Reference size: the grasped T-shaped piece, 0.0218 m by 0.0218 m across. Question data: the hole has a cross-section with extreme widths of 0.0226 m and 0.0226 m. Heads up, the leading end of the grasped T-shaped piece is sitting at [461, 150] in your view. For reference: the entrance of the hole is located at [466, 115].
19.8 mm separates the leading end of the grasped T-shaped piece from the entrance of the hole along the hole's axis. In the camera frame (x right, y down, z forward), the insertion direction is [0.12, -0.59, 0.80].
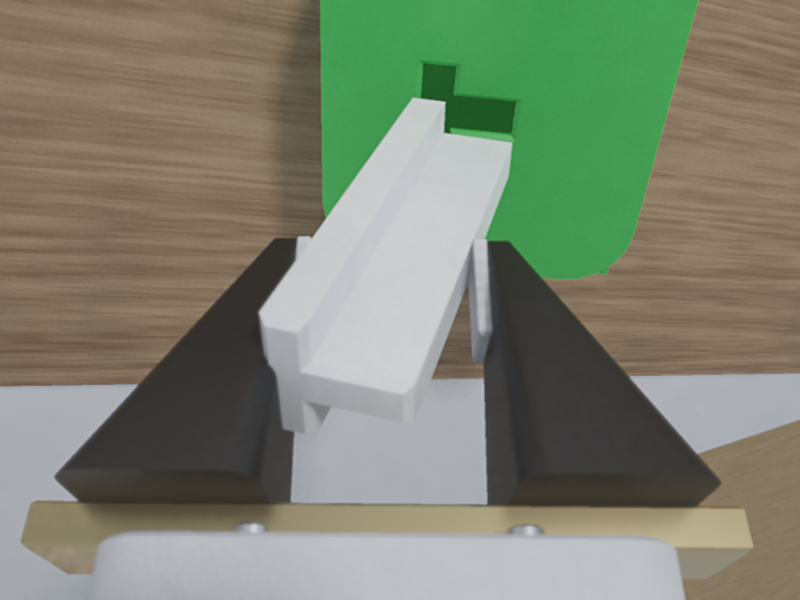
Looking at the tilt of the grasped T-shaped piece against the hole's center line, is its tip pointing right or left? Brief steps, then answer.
Tip at [461, 150]
50 mm back along its center line: [395, 278]
If it were straight, that would be at [443, 281]
The difference has a component of 48.6 px left
At about 6.04 px/mm, that's 48.6 / 6.04 = 8.0 mm
Its tail end leans asin(8.0 / 50) = 9° that way, so its tip points right
Answer: Right

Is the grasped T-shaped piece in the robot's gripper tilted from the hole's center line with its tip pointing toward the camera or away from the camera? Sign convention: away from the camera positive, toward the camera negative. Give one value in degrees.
-1

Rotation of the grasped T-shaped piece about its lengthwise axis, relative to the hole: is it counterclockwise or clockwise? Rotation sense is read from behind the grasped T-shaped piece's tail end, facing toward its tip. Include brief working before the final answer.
Across its tip, its midline runs from [418, 144] to [505, 156]
Matched to the hole, that would run from [418, 142] to [505, 157]
So it's rolled about 2° counterclockwise
Answer: Counterclockwise
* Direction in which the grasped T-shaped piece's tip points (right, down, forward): [0.28, -0.58, 0.77]
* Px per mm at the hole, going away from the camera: 4.0
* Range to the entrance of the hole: 18.7 cm
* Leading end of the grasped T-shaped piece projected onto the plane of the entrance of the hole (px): [466, 114]
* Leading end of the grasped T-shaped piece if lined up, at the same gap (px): [461, 152]
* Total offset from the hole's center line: 0.4 mm
